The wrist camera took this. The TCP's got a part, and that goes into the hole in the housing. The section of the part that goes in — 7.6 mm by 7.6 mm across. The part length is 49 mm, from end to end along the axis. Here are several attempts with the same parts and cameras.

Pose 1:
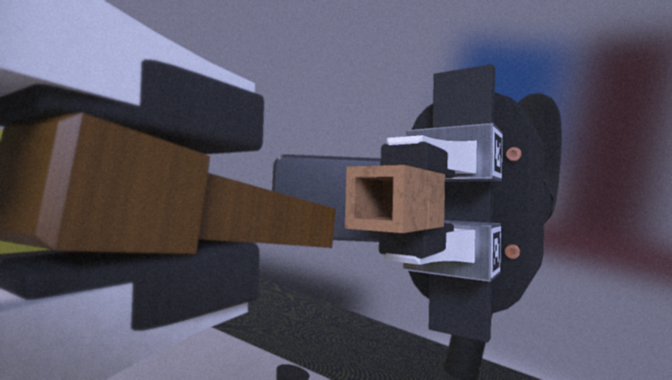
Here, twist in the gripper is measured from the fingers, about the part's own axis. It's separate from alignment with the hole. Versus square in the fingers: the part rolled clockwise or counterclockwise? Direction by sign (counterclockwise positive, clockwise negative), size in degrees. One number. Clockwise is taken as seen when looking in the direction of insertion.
0

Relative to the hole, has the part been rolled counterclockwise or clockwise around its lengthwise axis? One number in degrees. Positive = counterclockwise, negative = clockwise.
0

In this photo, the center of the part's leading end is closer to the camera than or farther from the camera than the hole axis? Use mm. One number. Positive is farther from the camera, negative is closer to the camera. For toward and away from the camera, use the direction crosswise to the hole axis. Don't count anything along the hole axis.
8.8

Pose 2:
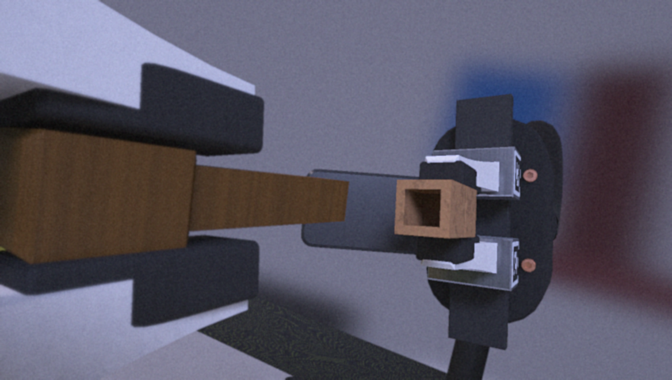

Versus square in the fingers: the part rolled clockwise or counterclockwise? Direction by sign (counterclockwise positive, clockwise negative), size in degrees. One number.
-6

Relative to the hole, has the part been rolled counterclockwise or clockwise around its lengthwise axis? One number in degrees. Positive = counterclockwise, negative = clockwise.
-6

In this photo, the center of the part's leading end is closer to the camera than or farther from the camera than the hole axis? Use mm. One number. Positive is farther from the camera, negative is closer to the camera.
10.1

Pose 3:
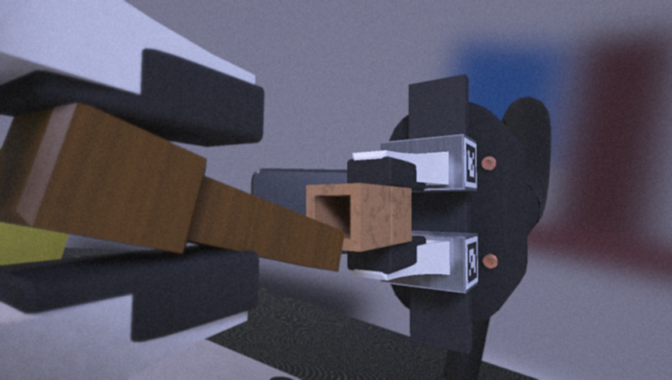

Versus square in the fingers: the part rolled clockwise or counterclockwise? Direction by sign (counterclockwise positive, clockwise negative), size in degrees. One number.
0

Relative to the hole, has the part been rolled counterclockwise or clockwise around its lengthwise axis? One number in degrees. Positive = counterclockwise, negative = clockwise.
-2

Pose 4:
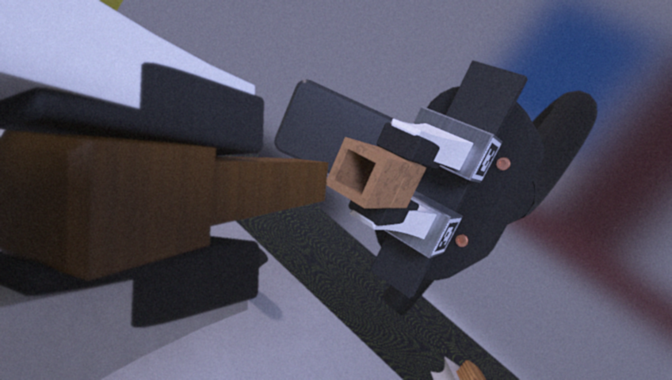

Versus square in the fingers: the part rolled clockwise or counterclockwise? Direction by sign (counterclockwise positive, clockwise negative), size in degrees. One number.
-7

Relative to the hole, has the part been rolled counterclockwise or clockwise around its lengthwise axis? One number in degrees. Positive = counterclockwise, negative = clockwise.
19

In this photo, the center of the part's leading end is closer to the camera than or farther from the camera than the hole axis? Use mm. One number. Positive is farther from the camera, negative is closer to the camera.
-0.8
